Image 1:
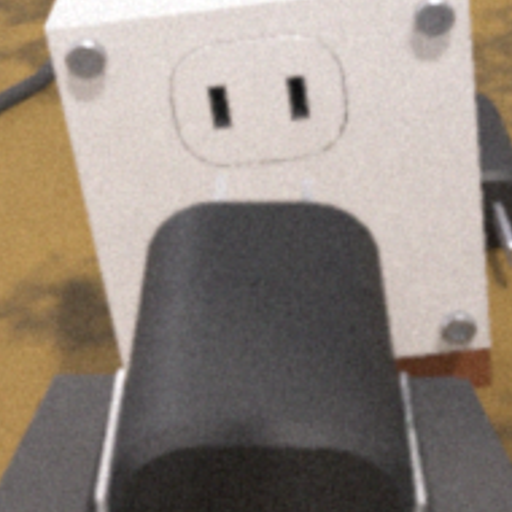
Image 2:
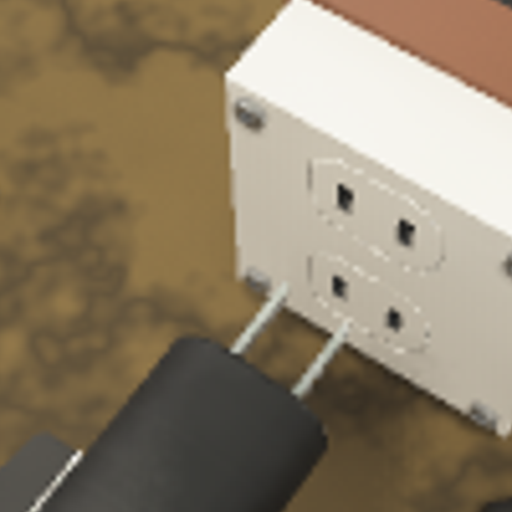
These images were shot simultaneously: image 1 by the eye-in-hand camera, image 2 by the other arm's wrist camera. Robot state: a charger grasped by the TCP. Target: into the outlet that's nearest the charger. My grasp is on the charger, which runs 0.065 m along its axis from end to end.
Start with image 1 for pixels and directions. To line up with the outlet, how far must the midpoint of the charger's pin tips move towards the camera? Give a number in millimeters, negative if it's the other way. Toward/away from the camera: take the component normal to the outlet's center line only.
6
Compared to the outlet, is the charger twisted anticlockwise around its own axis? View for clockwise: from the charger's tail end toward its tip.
no
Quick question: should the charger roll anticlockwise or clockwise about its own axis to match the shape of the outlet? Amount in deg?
8 deg anticlockwise
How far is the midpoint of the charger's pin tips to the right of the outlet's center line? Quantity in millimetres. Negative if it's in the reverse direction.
1
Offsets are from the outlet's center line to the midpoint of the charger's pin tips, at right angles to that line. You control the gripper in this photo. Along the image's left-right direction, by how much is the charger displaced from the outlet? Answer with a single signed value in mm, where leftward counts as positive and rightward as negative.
-1 mm
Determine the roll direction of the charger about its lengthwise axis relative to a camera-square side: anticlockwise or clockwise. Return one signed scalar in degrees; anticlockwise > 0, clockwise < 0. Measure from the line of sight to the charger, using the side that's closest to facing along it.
0
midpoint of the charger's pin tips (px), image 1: x=264, y=194
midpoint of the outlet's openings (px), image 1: x=258, y=102
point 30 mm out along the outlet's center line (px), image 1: x=256, y=197
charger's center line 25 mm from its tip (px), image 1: x=262, y=290
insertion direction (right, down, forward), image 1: [0.00, -0.45, 0.89]
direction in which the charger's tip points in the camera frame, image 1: [0.00, -0.45, 0.89]
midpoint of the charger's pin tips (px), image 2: x=315, y=310
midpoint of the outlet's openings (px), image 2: x=374, y=216
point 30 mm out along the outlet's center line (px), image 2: x=278, y=342
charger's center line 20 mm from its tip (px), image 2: x=250, y=396
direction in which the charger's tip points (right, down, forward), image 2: [0.55, -0.73, 0.40]
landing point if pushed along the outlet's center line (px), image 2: x=373, y=234
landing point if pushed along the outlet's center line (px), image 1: x=264, y=136
